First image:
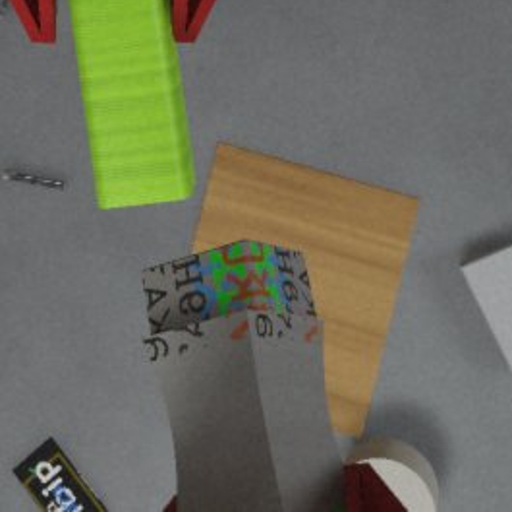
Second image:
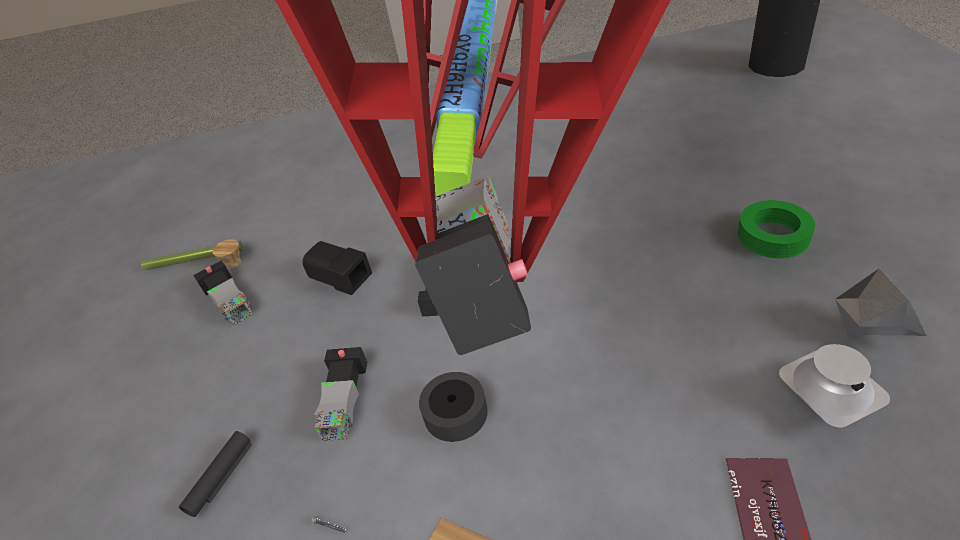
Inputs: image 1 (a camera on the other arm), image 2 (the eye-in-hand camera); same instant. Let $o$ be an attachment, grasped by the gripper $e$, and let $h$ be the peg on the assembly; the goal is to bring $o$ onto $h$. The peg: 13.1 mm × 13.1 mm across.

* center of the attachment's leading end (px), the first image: (223, 261)
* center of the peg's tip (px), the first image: (148, 193)
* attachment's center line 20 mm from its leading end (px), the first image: (249, 407)
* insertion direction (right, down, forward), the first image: [-0.14, -0.99, -0.04]
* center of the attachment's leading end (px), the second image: (473, 210)
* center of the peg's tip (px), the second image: (448, 186)
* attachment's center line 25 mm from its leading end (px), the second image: (473, 237)
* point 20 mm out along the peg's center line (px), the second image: (441, 229)
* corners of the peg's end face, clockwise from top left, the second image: (428, 170), (467, 172), (468, 201), (430, 199)
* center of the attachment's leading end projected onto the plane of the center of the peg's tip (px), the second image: (476, 187)
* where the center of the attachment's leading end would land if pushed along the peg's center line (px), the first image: (212, 186)

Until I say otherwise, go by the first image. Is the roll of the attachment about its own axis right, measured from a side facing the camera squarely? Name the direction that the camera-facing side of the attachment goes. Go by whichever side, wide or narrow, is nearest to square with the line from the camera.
no

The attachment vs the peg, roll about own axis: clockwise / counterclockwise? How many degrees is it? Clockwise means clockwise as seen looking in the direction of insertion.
23° counterclockwise

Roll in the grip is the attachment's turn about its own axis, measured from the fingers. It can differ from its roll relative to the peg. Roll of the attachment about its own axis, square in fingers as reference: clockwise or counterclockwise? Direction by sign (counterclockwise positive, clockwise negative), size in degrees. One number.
22

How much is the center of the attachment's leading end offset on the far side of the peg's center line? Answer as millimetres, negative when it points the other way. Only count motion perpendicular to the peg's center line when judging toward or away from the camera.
-1.3

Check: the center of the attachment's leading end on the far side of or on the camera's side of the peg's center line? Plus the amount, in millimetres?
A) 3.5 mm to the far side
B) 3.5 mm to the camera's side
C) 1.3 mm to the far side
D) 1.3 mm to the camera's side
D

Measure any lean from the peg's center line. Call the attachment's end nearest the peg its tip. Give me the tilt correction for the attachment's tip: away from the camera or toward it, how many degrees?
Toward the camera, 27°

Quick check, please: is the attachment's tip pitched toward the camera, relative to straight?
No

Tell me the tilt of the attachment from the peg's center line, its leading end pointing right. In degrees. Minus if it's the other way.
-2

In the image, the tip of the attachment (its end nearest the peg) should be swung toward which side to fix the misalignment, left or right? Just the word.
right

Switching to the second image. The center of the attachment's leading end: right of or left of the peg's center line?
right

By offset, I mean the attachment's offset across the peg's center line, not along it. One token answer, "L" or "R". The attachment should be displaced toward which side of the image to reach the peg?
L
